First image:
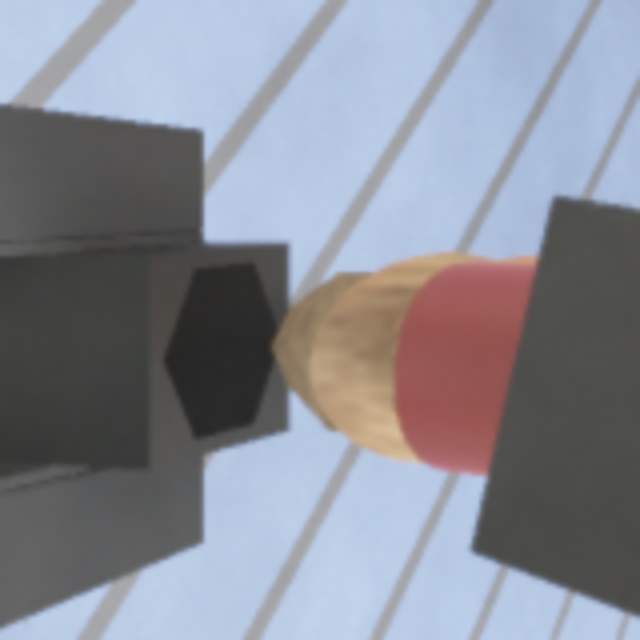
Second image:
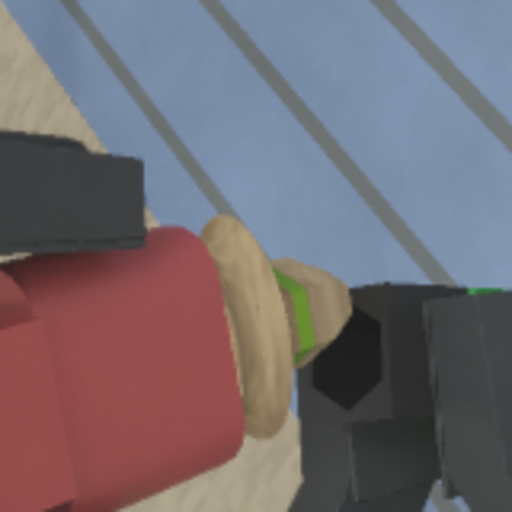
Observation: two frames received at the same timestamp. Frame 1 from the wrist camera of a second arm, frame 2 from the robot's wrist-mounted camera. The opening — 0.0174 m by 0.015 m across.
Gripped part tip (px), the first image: (308, 345)
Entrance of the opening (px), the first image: (225, 348)
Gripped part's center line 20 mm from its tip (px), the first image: (467, 358)
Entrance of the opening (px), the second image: (345, 354)
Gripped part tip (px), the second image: (331, 298)
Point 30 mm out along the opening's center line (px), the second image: (183, 356)
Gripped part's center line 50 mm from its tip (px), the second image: (40, 395)
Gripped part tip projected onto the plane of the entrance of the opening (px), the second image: (345, 299)
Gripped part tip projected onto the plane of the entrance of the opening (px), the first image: (280, 344)

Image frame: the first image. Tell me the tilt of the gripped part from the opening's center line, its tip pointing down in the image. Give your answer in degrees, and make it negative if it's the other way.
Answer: -2

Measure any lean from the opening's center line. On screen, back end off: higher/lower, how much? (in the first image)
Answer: Lower, 2°

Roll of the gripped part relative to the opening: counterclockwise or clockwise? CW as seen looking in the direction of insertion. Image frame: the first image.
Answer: Clockwise

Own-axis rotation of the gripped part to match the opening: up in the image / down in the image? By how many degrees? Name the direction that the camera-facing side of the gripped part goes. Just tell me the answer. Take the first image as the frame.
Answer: Down, 5°

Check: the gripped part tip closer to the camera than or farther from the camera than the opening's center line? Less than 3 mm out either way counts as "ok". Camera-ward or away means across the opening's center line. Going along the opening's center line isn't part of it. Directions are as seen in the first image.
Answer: Farther

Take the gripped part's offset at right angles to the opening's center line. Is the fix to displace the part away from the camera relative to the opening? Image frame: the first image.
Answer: No

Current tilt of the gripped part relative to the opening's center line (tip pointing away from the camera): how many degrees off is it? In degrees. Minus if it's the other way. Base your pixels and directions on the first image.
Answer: 15

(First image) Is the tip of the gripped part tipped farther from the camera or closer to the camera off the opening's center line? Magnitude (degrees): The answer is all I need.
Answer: Farther, 15°
